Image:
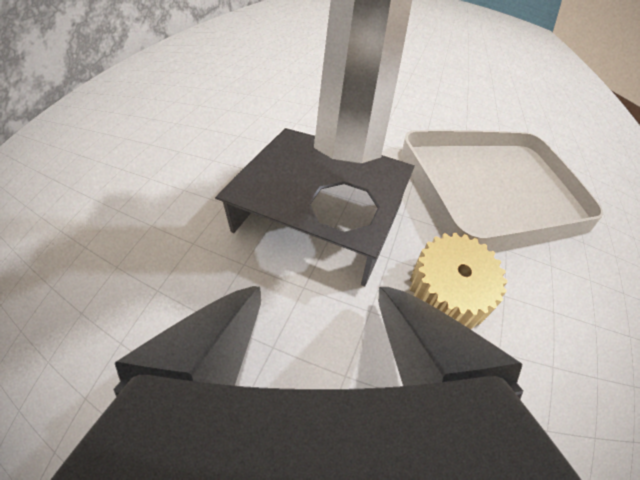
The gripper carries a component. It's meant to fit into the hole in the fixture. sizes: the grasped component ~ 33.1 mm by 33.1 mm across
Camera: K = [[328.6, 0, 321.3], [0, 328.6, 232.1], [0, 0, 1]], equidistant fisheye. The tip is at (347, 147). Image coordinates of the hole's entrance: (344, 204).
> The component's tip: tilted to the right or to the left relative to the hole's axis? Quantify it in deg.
Left, 3°

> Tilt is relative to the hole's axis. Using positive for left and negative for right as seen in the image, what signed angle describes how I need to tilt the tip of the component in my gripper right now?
-3°

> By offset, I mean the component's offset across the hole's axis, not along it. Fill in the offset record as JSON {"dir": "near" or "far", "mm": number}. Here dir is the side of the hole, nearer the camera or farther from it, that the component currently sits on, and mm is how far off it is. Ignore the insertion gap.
{"dir": "far", "mm": 8}

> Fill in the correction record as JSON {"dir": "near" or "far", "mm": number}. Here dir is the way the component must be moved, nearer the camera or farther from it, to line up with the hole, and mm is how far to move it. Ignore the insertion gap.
{"dir": "near", "mm": 8}

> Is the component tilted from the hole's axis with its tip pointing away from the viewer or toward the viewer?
Toward

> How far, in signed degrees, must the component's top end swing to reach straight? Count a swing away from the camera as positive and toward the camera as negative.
-10°
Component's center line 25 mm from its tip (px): (355, 100)
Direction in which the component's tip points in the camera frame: [-0.11, 0.76, 0.64]
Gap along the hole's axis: 33 mm
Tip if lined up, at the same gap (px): (349, 156)
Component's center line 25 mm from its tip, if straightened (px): (351, 103)
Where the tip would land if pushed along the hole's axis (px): (342, 195)
